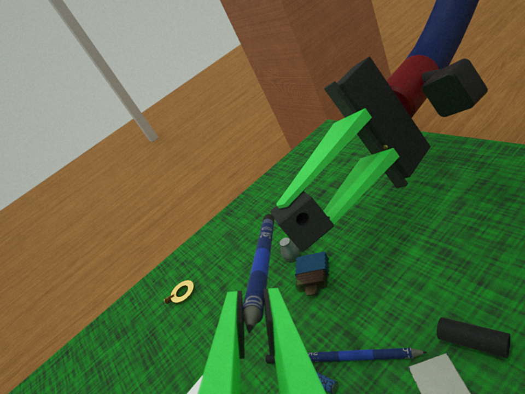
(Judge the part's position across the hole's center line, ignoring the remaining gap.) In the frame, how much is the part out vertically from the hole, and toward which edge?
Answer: 3.8 mm, toward the top edge
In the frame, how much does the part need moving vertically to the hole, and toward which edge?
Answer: 3.8 mm, toward the bottom edge
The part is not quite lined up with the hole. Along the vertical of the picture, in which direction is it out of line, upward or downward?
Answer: Upward
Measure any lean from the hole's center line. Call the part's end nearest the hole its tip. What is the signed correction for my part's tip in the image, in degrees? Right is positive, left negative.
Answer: -11°
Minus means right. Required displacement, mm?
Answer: -27.9 mm
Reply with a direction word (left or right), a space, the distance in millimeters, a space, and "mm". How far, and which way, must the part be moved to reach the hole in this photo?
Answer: right 27.9 mm
